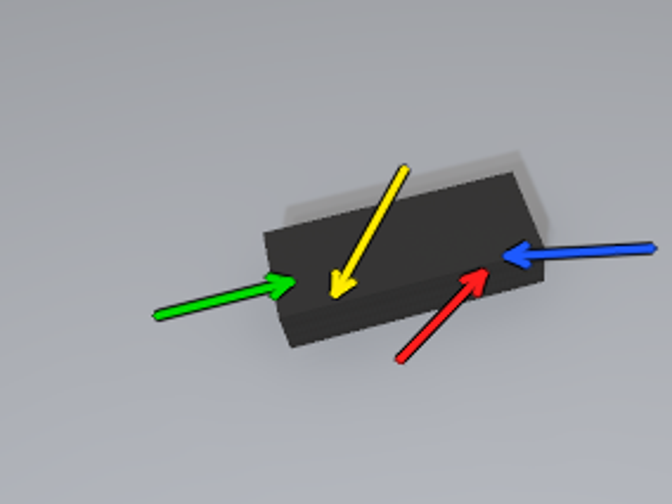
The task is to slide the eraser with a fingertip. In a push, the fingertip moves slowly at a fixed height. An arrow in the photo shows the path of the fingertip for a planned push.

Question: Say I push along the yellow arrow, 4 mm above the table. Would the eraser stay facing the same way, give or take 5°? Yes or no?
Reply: No
